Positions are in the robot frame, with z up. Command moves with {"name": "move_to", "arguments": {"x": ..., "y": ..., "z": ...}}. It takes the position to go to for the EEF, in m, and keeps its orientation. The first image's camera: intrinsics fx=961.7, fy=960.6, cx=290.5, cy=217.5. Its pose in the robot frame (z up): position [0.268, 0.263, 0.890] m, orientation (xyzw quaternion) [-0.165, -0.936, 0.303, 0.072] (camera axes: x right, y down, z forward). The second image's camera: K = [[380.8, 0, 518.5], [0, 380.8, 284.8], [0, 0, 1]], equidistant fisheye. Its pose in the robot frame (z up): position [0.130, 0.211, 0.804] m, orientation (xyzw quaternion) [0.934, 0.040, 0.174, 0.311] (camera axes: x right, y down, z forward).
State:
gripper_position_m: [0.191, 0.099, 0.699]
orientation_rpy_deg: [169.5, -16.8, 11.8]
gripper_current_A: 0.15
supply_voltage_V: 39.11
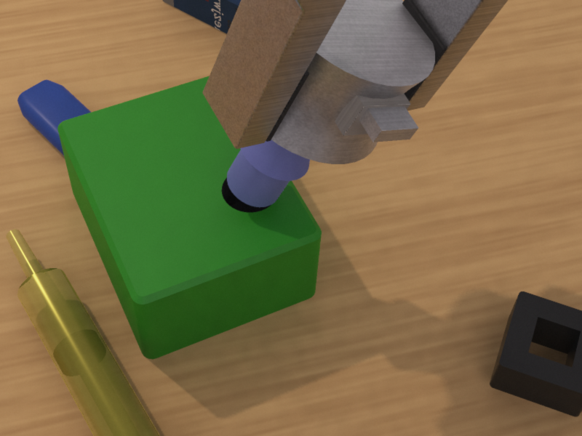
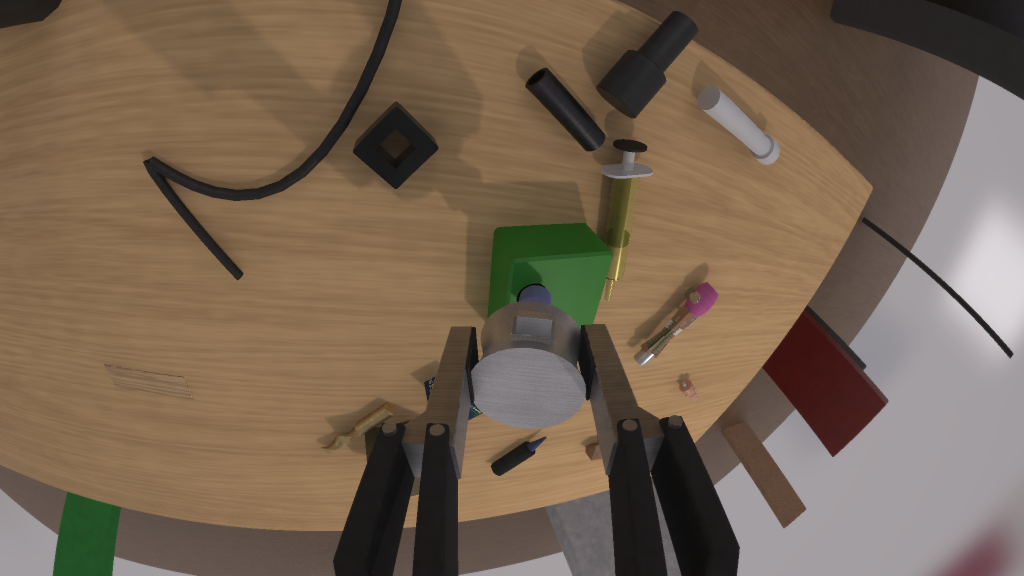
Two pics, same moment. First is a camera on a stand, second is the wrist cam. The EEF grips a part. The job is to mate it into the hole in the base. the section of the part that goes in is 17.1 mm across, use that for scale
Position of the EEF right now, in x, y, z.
[0.191, 0.099, 0.699]
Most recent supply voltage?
39.11 V
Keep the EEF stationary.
{"name": "move_to", "arguments": {"x": 0.191, "y": 0.099, "z": 0.699}}
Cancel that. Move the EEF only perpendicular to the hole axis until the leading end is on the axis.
{"name": "move_to", "arguments": {"x": 0.191, "y": 0.097, "z": 0.699}}
